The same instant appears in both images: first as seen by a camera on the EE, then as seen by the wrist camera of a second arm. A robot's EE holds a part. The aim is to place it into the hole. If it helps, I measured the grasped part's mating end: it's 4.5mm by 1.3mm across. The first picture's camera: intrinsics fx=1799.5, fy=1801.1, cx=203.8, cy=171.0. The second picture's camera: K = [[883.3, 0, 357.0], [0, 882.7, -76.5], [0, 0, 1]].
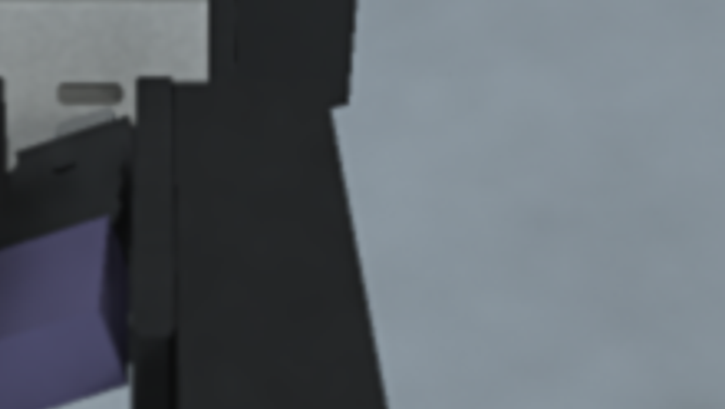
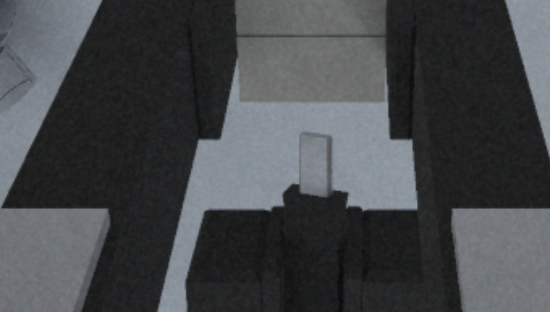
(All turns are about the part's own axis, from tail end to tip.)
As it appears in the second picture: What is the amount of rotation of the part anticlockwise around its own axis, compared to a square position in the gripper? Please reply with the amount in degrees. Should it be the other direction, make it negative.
-19.0
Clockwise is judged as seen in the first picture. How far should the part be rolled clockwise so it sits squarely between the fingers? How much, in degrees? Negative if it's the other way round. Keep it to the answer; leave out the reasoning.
19.0
